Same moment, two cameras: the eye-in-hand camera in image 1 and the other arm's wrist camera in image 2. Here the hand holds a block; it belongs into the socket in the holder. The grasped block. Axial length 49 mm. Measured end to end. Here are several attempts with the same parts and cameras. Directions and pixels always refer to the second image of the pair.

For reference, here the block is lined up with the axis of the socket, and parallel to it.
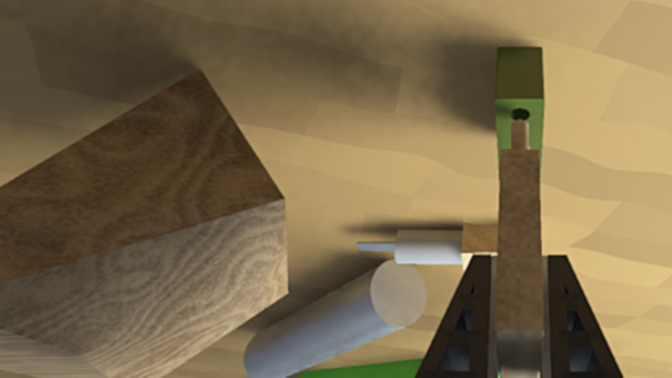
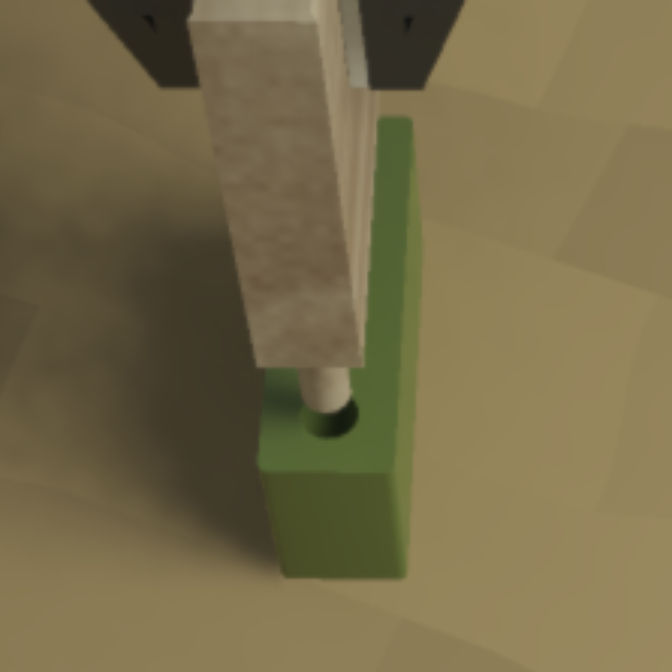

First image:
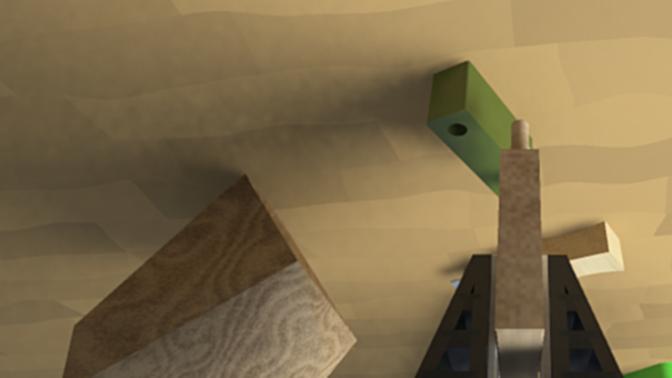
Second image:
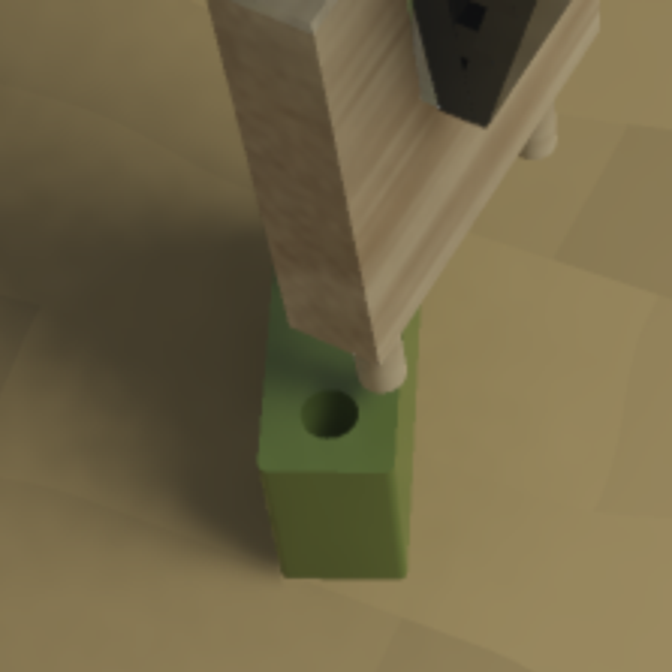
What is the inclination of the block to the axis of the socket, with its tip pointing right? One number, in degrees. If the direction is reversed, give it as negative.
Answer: 3
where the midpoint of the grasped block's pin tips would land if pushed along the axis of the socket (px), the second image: (461, 283)
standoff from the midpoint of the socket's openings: 3.5 mm
